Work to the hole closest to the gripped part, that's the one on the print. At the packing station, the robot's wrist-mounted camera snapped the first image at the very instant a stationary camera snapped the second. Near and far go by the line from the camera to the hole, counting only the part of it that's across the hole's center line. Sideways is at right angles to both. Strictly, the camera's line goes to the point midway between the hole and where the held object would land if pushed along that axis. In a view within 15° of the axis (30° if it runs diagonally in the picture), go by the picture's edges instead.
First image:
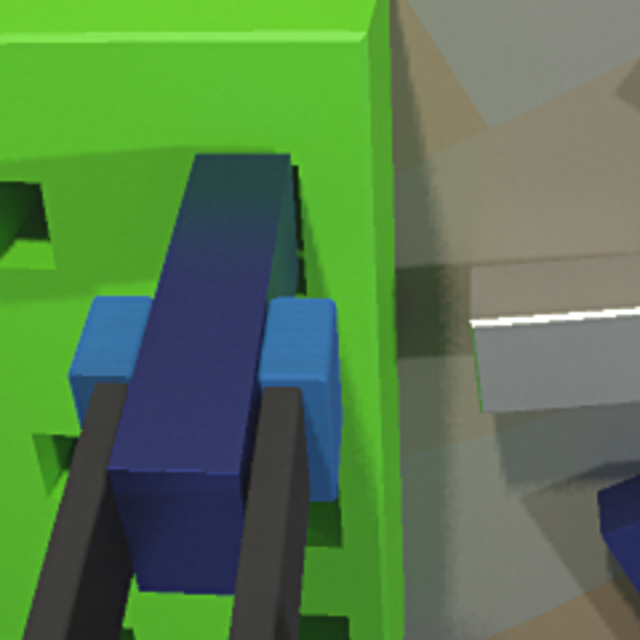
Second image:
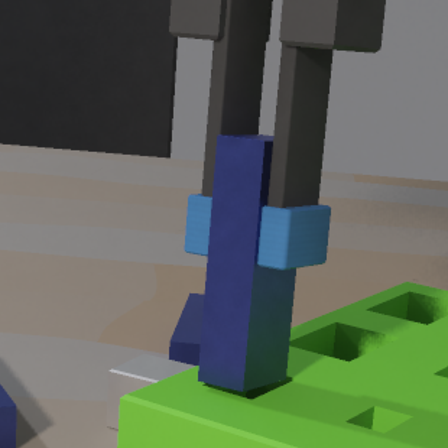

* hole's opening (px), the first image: (252, 231)
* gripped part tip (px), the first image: (248, 213)
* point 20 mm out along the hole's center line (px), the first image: (226, 308)
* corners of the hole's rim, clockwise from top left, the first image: (195, 164), (298, 165), (307, 295), (209, 292)
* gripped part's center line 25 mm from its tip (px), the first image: (225, 325)
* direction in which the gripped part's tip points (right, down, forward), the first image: [0.00, -0.53, 0.85]
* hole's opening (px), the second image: (250, 381)
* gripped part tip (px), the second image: (242, 380)
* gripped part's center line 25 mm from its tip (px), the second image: (251, 281)
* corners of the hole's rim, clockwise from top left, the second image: (201, 385), (248, 365), (297, 378), (251, 399)
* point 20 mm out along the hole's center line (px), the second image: (256, 305)
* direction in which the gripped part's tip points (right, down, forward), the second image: [-0.08, 0.98, 0.21]
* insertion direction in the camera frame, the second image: [-0.07, 0.95, 0.31]
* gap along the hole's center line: 1.4 mm
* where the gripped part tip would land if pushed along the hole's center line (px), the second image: (242, 385)
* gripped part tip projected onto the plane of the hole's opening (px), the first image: (250, 208)

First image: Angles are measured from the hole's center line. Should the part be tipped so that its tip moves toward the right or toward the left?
Its tip should move toward the right.

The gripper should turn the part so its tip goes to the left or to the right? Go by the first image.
So the tip goes to the right.

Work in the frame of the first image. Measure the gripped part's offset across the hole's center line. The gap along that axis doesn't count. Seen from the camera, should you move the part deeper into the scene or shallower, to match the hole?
Deeper

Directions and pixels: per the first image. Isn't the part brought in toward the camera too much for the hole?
Yes

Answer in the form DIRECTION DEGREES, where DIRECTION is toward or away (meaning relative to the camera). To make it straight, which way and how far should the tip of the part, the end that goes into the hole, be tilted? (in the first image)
away 4

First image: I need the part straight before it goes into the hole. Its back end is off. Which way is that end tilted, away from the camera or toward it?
Away from the camera.

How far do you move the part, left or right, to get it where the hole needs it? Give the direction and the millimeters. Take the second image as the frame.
1.9 mm right

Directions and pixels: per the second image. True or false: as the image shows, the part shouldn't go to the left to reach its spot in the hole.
True
